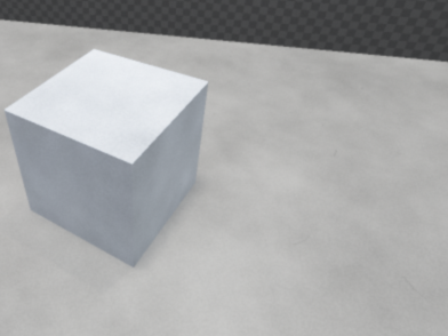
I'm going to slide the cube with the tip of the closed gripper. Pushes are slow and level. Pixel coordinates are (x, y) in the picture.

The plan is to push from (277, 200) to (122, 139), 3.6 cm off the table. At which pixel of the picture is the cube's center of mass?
(112, 151)

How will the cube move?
It slides along with almost no turn.
